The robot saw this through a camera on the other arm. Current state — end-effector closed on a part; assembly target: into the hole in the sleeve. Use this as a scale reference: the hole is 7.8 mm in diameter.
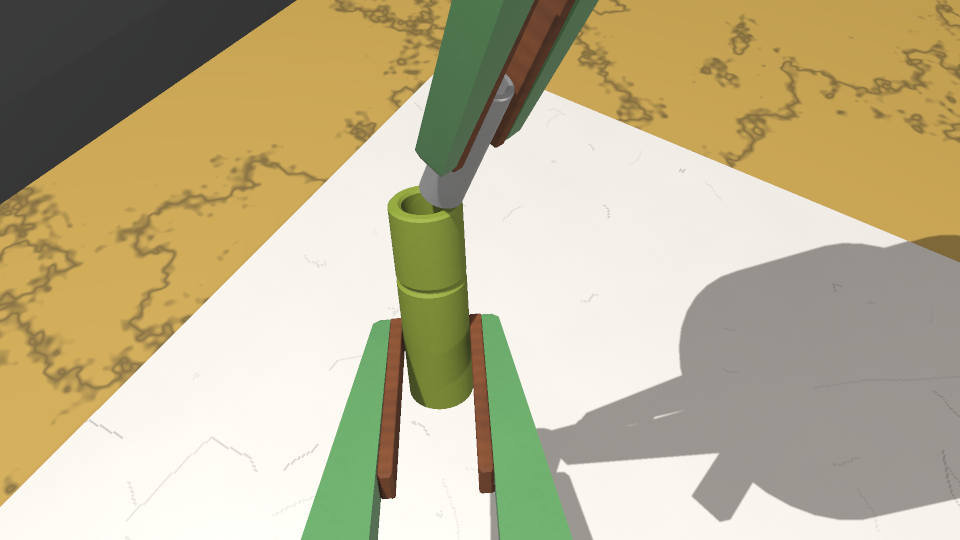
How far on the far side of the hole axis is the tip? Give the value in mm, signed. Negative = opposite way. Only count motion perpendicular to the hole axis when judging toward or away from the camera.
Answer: -0.4

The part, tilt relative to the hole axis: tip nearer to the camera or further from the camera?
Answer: further

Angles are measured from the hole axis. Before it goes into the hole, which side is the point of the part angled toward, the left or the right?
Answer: It's angled toward the left.

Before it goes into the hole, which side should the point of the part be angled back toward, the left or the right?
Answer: It should be angled back toward the right.
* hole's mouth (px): (424, 201)
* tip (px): (441, 190)
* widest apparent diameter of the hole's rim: 49 px
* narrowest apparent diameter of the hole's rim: 23 px
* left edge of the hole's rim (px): (400, 203)
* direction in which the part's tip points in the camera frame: [-0.32, 0.57, 0.76]
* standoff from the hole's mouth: 1.9 mm
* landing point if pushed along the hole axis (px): (442, 201)
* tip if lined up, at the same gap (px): (423, 190)
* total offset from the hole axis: 2.8 mm
